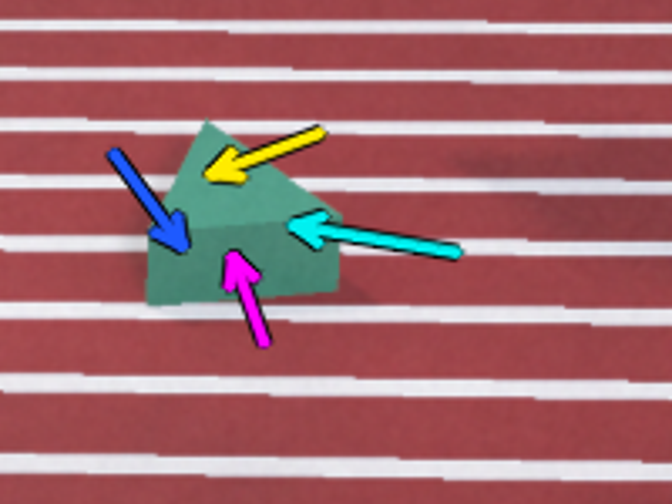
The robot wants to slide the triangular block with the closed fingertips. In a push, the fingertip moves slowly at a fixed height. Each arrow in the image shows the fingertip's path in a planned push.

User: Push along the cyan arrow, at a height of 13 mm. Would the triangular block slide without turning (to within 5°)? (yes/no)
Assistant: no
